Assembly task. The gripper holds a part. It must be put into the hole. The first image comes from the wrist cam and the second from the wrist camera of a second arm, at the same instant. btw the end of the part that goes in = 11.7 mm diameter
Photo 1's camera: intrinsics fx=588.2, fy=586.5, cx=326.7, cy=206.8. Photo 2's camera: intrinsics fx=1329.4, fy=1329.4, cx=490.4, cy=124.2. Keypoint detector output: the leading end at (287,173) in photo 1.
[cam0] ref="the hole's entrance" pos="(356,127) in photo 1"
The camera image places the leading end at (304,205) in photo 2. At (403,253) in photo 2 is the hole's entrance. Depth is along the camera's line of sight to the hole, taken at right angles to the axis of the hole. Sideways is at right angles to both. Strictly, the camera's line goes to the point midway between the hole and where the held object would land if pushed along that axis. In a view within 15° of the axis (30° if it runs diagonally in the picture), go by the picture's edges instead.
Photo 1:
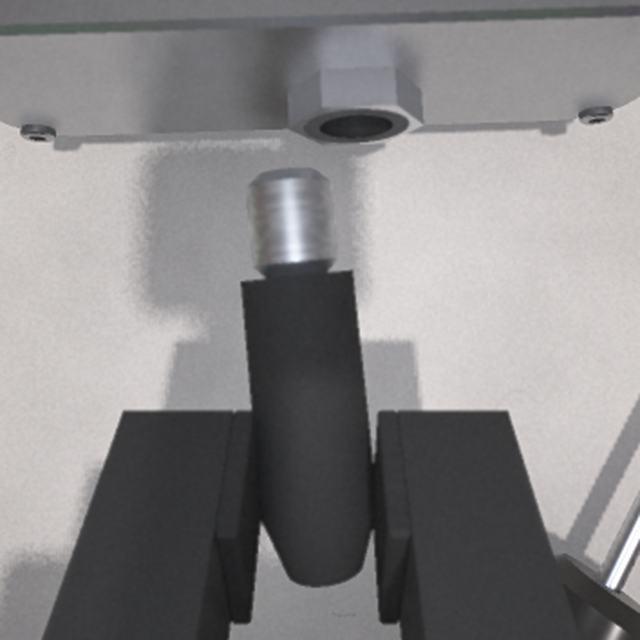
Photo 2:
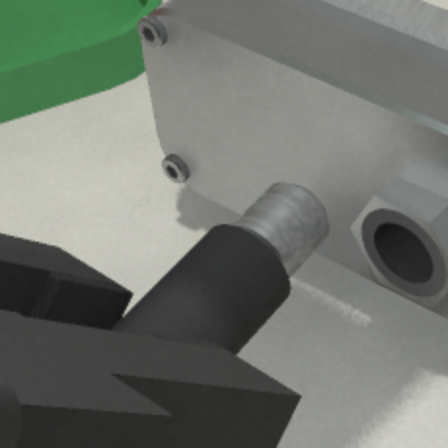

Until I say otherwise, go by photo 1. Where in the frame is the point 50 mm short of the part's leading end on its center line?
(324,557)

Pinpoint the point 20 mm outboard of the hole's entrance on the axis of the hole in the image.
(361,249)

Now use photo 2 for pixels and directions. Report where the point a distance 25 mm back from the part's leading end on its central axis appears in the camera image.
(200,314)

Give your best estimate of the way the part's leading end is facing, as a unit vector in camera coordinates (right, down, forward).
[0.50, -0.58, 0.65]

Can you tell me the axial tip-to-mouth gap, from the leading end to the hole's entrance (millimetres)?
10.6 mm

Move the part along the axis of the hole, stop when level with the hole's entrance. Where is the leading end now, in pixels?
(348,169)

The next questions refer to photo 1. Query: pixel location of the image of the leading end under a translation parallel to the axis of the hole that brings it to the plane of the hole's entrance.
(285,100)
